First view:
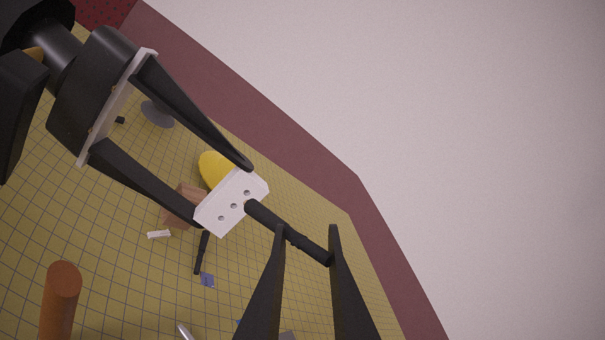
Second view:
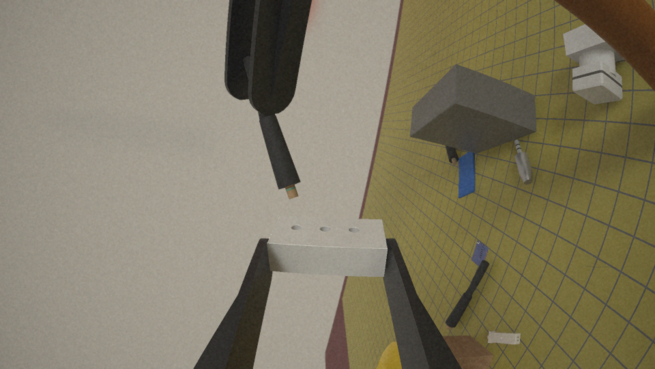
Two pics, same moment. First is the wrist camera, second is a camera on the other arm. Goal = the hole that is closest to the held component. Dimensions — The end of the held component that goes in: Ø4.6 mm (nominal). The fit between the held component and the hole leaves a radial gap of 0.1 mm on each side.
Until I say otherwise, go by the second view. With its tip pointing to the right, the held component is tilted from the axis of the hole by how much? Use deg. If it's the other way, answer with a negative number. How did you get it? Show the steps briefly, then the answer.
Tip at (293, 197)
50 mm back along its center line: (261, 97)
If it were straight, that would be at (290, 84)
The difference has a component of 31.8 px to the left
At about 2.26 px/mm, that's 31.8 / 2.26 = 14.1 mm
Its rear end leans asin(14.1 / 50) = 16° that way, so its tip points to the right
Answer: 16
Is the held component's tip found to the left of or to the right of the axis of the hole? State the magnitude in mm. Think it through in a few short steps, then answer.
Tip at (293, 197), hole at (296, 227)
Gap along the axis ≈ 16.4 mm
Pushed straight in, it lands at (295, 229)
Its miss has a component of 1.3 px to the left
Scale that way ≈ 2.08 px/mm
Offset = 1.3 / 2.08 = 0.6 mm
Answer: 0.6 mm left
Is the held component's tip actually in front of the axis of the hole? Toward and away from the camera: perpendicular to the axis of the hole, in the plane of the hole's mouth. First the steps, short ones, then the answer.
The second view: tip at (293, 197), hole at (296, 227)
The first view: tip at (246, 202), hole at (246, 193)
Let g be the gap along the axis, d the offset away from the second view's camera, and s the offset to the right in the second view
s ≈ -0.6 mm
In the second view it looks 13.3 mm out along the axis: 0.87 g + 0.5 d = 13.3
In the first view it looks -1.1 mm across the axis (right is positive): 0.81 d - 0.58 s = -1.1
Solving: g = 16.3 mm, d = -1.8 mm
Answer: Yes
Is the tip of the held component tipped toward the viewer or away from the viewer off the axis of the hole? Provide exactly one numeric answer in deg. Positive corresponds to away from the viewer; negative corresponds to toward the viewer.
-24
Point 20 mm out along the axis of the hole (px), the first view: (248, 207)
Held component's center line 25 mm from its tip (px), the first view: (268, 219)
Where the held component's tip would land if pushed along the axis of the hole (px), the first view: (245, 191)
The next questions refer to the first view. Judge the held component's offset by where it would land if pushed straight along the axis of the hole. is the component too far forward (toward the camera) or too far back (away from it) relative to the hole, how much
too far forward, 1.5 mm
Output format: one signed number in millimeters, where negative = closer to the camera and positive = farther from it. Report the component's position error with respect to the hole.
-1.5
